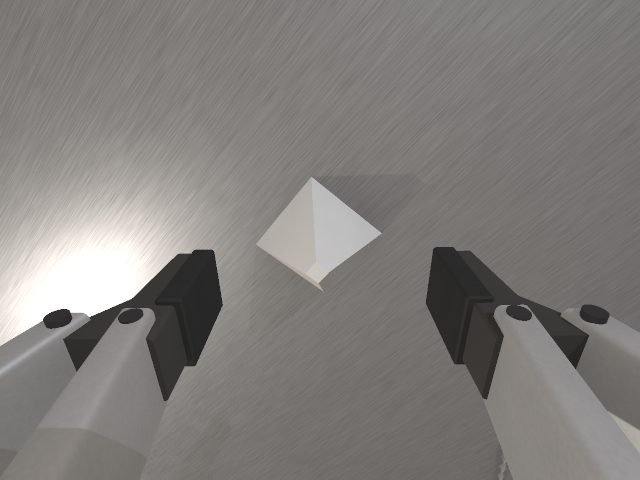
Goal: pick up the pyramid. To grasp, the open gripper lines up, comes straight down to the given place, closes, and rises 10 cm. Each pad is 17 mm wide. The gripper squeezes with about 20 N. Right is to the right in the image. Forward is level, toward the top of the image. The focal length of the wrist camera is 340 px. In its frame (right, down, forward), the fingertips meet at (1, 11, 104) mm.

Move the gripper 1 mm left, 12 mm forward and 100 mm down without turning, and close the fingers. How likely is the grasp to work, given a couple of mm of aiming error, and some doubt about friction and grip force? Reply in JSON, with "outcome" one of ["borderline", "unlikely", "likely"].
{"outcome": "unlikely"}

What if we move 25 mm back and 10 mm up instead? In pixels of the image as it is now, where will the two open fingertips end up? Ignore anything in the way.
(220, 364) and (426, 363)

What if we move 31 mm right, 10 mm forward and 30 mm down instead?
(321, 214) and (493, 212)
